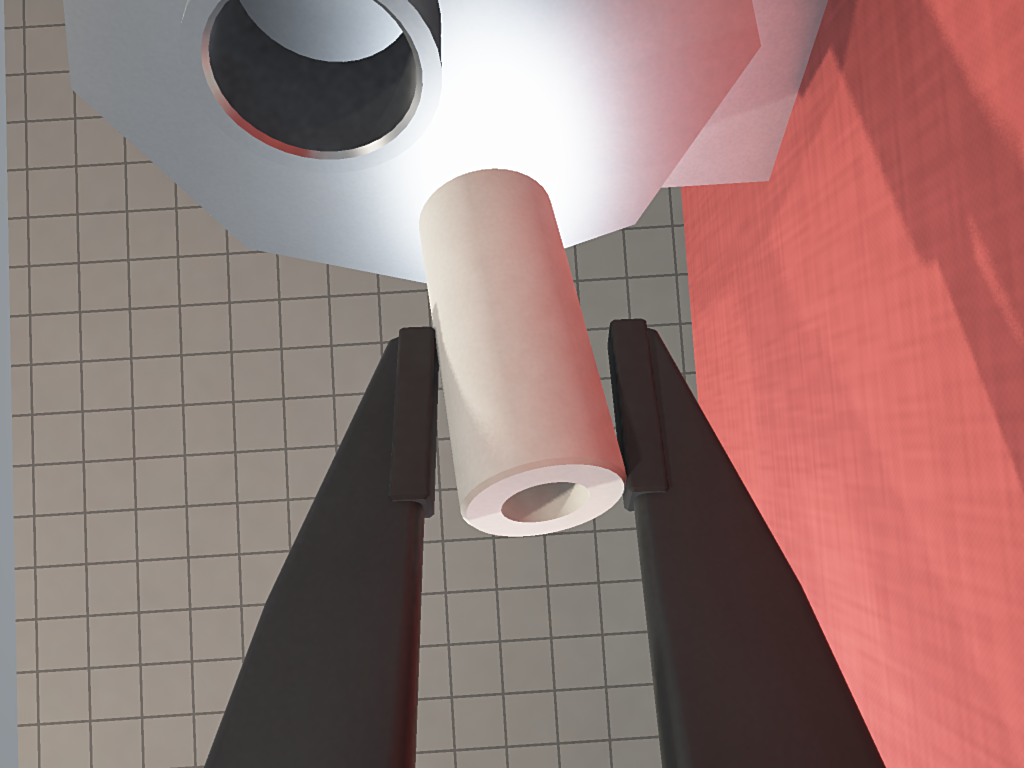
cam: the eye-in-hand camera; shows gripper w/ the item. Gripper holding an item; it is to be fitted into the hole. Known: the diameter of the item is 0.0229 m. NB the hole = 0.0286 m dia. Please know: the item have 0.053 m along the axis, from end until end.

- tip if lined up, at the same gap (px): x=313, y=87
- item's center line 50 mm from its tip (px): x=541, y=483
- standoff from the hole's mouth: 2.5 mm
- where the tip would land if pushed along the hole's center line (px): x=485, y=210
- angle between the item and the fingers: 8.5°
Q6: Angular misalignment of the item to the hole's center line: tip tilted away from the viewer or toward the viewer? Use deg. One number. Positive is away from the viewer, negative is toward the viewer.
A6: 1.4
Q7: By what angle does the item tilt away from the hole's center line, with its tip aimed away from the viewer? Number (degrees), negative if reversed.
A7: 1.4
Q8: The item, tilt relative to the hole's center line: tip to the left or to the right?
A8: left
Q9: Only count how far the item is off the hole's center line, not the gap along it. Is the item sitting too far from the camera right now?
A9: Yes
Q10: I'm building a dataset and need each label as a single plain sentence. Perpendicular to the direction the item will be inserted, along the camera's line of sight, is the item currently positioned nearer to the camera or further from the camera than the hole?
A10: It is positioned further from the camera.
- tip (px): x=486, y=220
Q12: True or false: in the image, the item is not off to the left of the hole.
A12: True
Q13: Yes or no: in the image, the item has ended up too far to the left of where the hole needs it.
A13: No
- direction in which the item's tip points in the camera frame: [-0.17, -0.83, 0.53]
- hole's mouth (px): x=314, y=76
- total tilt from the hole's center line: 6.3°
